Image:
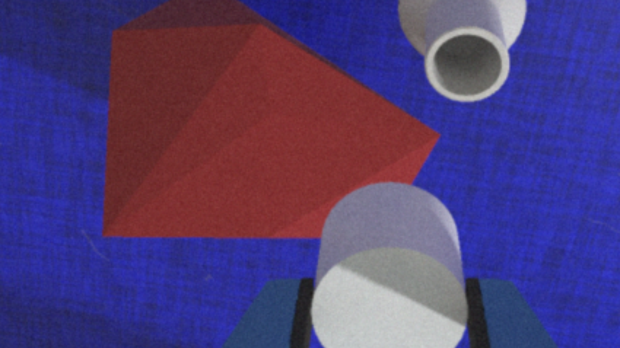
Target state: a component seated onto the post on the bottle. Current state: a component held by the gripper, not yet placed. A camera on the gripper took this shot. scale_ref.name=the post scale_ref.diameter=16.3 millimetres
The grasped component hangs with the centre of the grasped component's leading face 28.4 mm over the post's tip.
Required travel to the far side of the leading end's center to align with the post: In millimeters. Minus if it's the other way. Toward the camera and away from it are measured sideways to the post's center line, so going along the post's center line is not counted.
-19

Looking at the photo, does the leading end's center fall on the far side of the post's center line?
Yes

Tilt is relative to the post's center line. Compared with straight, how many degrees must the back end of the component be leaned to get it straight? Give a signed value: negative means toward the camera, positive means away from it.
+5°

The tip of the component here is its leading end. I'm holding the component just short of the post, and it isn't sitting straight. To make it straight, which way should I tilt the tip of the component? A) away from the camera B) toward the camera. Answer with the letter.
B

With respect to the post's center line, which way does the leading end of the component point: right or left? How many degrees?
3° left

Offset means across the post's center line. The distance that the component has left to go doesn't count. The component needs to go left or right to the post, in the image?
Right

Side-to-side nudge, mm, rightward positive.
14 mm

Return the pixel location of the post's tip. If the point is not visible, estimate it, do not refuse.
(467, 65)

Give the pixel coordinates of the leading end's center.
(389, 241)

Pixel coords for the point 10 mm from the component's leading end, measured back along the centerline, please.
(389, 277)

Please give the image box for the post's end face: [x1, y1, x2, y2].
[424, 27, 509, 102]

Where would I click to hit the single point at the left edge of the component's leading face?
(321, 242)

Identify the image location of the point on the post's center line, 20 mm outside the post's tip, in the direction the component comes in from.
(472, 119)

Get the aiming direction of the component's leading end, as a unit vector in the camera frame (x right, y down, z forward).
[0.00, -0.32, 0.95]

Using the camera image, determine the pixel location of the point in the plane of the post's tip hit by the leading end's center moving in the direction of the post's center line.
(396, 148)
